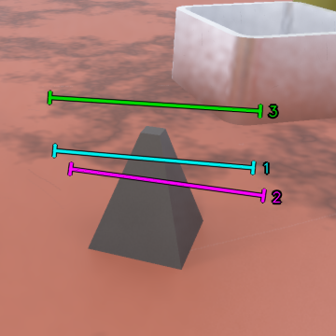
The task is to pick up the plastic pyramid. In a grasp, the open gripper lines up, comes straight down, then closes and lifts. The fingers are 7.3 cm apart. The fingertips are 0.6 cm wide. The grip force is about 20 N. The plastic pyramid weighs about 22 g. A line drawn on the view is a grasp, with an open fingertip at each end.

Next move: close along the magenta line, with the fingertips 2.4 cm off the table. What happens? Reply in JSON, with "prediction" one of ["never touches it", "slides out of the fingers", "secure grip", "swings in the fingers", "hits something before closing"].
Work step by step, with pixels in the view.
Open fingertips: (70, 168) and (263, 195)
Way in: clear.
The fingers overlap it by 2.0 cm from their tips.
Width at the pads: 2.0 cm
Once gripped, the pads press on it about 20° from head-on.
Weight: about 22 g
Center of mass: (149, 204), 0.1 cm horizontally from the middle of where it's gripped
The pads can hold that.
Answer: {"prediction": "secure grip"}
